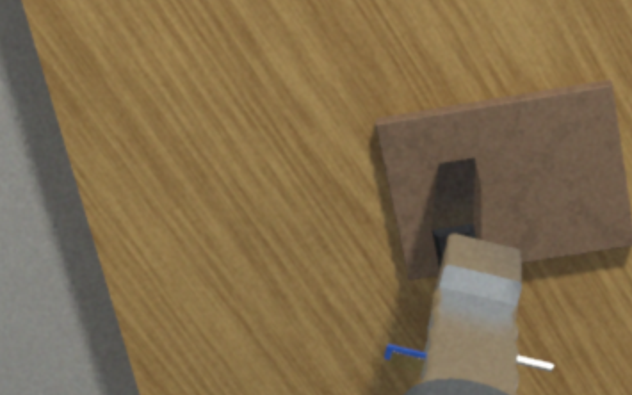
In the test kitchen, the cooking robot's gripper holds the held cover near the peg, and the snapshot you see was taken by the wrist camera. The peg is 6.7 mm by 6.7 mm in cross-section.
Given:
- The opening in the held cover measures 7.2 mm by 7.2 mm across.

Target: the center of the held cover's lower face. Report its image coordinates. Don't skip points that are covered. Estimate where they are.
x=477, y=274

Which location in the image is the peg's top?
x=456, y=248

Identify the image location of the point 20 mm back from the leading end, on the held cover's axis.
x=473, y=329

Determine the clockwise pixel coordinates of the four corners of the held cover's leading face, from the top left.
x=449, y=231, x=522, y=249, x=503, y=316, x=432, y=299

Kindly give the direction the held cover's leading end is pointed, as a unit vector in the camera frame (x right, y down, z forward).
[0.04, -0.25, 0.97]

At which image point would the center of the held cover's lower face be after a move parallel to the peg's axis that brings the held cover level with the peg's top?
x=477, y=245

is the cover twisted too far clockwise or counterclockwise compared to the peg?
clockwise

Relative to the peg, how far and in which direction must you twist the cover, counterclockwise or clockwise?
Twist it 24° counterclockwise.

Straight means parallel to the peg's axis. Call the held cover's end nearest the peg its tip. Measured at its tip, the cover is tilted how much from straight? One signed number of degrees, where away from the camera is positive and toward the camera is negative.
+4°

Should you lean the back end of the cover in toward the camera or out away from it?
away

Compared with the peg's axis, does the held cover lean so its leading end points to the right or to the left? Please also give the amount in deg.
Right, 1°

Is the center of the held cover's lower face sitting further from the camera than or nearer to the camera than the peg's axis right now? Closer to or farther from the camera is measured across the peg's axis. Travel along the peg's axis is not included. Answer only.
Nearer

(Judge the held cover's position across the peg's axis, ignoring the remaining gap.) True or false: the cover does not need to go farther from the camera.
False

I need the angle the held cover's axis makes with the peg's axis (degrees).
4°
